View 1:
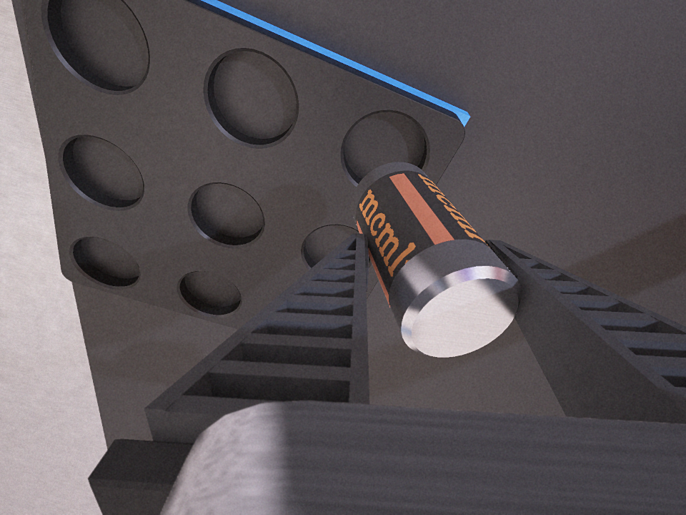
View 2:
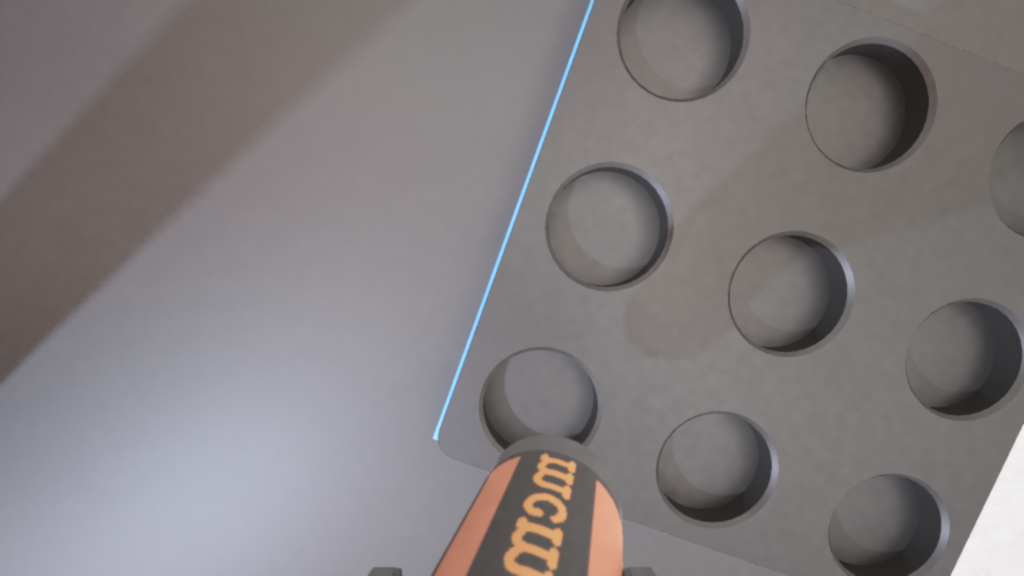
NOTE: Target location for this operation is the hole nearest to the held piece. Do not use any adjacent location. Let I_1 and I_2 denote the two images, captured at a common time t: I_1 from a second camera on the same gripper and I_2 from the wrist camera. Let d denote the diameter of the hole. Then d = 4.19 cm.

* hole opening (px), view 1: (384, 156)
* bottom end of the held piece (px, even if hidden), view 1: (390, 199)
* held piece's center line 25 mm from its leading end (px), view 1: (411, 234)
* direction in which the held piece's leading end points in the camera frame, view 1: [-0.19, -0.60, 0.78]
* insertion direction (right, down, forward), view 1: [0.06, -0.62, 0.79]
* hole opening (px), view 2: (540, 407)
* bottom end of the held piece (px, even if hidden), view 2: (553, 494)
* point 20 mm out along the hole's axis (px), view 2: (545, 431)
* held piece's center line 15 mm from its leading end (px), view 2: (543, 535)
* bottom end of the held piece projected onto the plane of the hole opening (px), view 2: (540, 416)
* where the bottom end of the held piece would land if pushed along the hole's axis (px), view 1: (385, 150)
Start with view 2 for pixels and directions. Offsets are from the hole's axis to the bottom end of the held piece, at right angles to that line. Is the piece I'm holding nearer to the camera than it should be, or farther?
It's farther than it should be.
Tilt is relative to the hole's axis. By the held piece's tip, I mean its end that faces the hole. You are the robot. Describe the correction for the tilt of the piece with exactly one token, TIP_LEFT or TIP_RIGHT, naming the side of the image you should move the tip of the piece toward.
TIP_LEFT
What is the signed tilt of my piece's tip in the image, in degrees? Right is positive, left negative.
14°
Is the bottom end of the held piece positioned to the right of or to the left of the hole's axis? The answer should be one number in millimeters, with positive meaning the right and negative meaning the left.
-1
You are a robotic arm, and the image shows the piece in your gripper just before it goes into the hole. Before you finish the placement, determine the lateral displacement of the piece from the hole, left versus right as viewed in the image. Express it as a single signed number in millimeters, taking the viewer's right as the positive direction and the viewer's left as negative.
-1 mm
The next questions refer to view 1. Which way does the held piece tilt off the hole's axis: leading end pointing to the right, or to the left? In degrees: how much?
left, 14°
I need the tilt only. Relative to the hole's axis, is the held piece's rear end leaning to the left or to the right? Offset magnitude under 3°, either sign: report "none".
right
